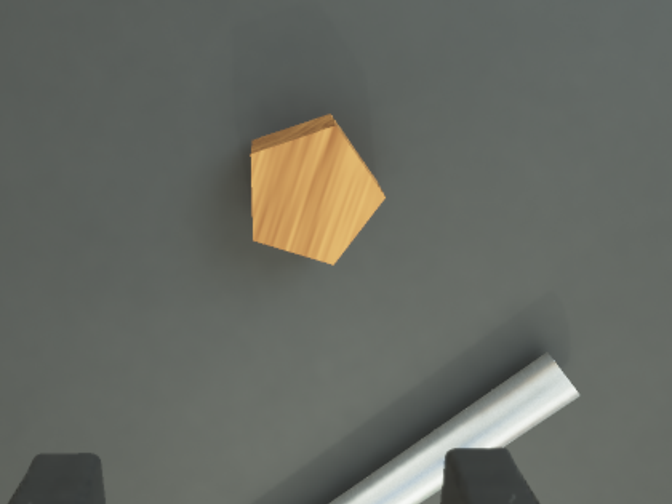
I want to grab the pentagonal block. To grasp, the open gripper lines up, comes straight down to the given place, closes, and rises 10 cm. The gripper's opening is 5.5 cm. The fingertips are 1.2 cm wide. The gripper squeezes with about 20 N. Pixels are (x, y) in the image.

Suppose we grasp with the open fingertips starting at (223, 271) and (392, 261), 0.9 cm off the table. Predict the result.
A finger catches its edge, and pushes it aside.
